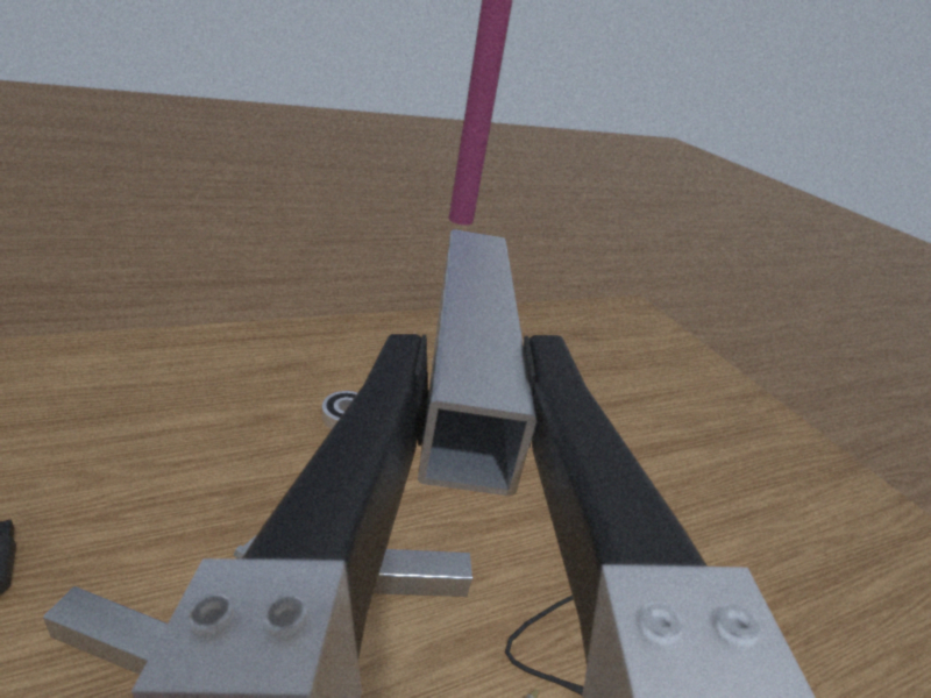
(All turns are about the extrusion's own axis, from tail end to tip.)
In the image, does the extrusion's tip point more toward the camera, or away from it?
away
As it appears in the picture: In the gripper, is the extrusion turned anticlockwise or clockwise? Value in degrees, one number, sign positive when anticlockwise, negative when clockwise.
-10
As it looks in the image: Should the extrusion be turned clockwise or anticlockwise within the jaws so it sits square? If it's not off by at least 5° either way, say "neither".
anticlockwise
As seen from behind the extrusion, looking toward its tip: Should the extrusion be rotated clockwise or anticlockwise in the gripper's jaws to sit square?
anticlockwise
